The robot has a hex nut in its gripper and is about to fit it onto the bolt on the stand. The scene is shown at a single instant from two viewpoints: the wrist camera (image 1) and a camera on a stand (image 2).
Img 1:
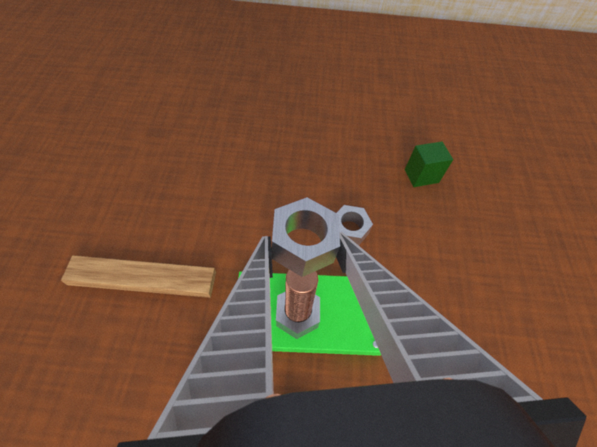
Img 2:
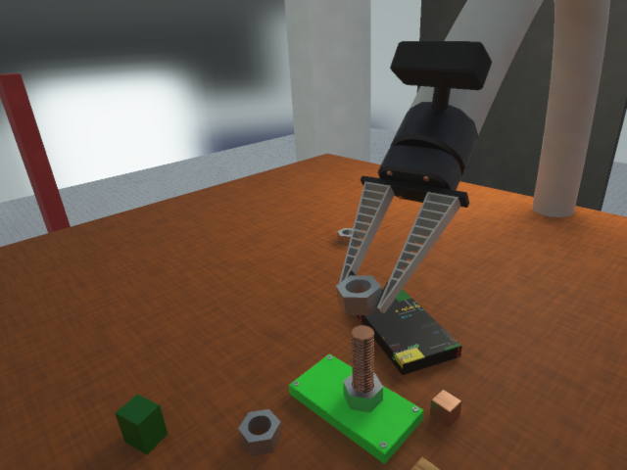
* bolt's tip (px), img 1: [302, 277]
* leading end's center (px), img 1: [302, 245]
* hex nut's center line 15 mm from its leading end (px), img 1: [306, 229]
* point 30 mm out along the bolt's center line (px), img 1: [304, 255]
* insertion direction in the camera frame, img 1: [-0.04, 0.52, 0.85]
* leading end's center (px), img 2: [360, 303]
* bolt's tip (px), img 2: [362, 331]
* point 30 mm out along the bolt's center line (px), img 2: [362, 302]
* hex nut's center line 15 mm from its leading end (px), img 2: [358, 288]
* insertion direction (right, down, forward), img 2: [0.05, 0.91, 0.42]
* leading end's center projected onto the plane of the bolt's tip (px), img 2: [360, 335]
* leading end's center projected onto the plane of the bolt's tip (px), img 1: [300, 270]
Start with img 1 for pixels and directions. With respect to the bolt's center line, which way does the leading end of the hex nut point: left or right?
left
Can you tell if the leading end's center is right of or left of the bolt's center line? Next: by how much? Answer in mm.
left, 1.6 mm
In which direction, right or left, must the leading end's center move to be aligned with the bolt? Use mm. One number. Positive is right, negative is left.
1.6
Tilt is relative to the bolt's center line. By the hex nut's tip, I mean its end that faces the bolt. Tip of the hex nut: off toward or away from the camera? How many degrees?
Toward, 3°
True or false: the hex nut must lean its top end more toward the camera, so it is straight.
True
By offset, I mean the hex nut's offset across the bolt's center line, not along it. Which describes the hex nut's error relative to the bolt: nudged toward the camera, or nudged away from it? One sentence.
It's nudged away from the camera.
